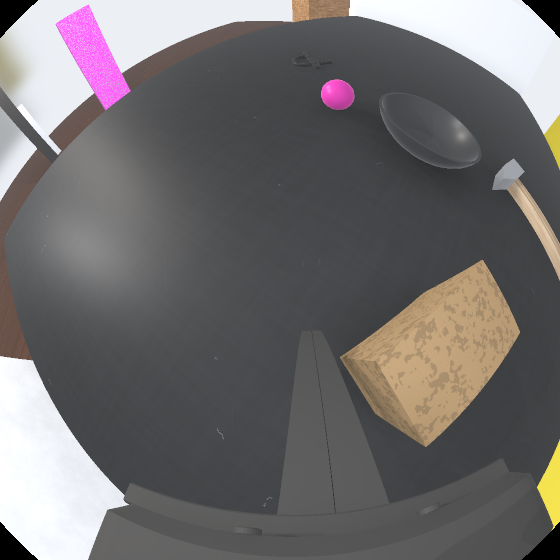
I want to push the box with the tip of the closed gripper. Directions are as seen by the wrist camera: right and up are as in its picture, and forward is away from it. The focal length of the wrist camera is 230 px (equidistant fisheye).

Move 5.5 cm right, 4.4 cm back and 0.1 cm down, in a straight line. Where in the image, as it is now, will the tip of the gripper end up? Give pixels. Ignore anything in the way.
(459, 352)

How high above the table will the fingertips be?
5.5 cm

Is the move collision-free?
No

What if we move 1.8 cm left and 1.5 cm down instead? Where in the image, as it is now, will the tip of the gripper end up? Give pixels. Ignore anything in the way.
(274, 362)

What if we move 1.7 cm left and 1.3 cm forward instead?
(277, 329)
